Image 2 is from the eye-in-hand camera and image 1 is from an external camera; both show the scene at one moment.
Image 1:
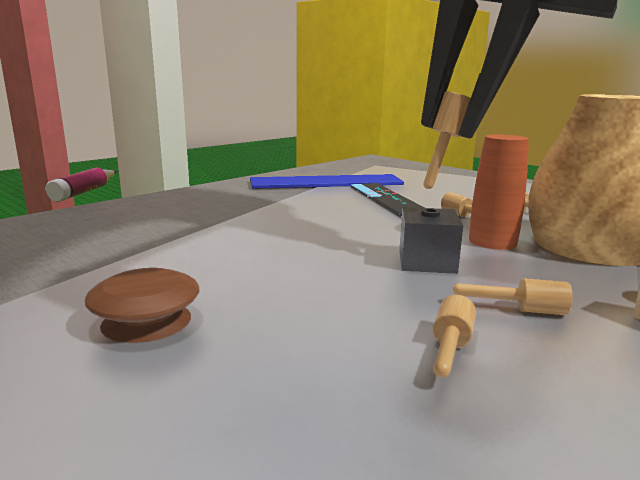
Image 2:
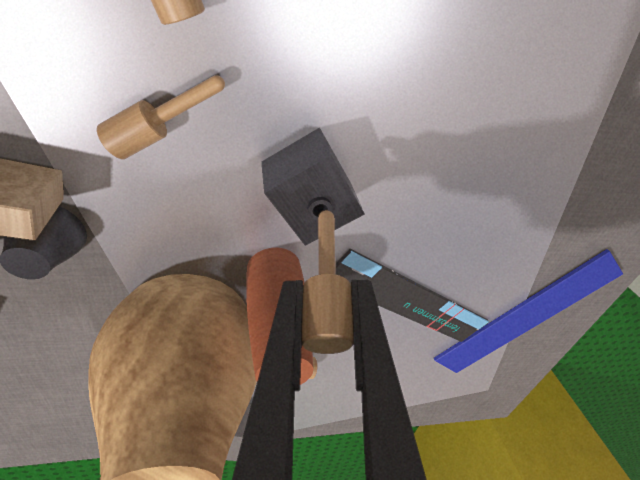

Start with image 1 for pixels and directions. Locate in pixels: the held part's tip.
(426, 188)
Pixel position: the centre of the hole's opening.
(430, 210)
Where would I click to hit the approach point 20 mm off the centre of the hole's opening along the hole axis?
(433, 177)
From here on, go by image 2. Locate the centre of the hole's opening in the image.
(320, 210)
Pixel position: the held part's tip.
(326, 212)
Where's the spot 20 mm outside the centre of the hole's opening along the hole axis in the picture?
(328, 238)
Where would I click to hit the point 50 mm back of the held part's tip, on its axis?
(327, 332)
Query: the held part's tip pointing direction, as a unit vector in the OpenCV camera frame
[0.00, -0.80, 0.59]
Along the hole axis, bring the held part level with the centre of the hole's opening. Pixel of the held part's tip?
(320, 192)
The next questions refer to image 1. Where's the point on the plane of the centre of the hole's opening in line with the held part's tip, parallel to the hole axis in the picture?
(424, 214)
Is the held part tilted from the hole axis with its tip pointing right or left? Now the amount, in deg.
left, 14 degrees
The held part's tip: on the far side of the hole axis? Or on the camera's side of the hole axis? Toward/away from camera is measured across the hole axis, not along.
camera's side
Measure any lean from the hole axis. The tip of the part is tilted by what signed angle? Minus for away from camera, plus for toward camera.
+10°
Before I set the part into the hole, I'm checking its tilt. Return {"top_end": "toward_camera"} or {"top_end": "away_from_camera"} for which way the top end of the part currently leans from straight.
{"top_end": "away_from_camera"}
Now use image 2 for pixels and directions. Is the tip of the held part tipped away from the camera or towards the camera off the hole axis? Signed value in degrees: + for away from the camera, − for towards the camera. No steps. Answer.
-12
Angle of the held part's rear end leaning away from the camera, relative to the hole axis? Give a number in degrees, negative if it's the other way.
12
